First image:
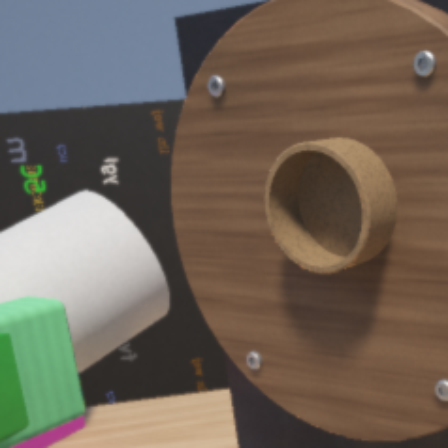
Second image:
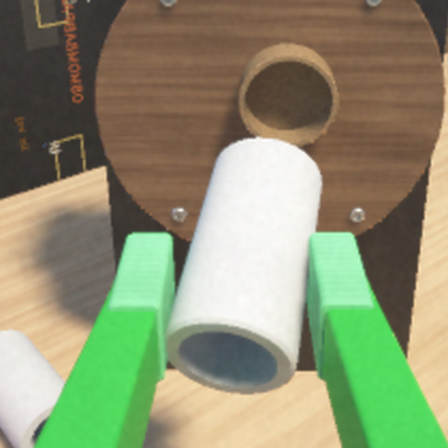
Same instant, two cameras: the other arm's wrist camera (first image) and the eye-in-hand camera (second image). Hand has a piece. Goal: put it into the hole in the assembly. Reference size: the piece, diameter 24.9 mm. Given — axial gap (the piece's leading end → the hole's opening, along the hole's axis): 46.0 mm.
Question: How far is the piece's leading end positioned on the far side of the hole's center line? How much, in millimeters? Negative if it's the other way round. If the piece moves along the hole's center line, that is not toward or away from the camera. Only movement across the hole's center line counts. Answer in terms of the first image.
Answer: 7

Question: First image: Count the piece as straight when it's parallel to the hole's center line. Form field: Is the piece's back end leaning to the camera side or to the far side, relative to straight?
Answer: The back end leans 13° to the far side.

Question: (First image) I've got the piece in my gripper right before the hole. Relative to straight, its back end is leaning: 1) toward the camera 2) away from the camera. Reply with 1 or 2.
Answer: 2
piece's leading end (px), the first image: x=120, y=257
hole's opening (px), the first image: x=314, y=209
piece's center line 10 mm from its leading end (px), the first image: x=70, y=286
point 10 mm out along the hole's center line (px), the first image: x=284, y=217
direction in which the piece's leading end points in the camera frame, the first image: [0.61, -0.53, 0.58]
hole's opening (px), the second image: x=288, y=103
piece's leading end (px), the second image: x=267, y=179
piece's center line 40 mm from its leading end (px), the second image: x=235, y=326
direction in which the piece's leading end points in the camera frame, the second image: [0.18, -0.68, 0.71]
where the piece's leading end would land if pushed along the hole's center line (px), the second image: x=264, y=106
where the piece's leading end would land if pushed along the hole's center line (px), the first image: x=290, y=213

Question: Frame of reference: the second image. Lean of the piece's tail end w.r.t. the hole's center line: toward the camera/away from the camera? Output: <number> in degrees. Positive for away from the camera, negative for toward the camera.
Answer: 17

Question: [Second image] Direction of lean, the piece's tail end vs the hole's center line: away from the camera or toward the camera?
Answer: away
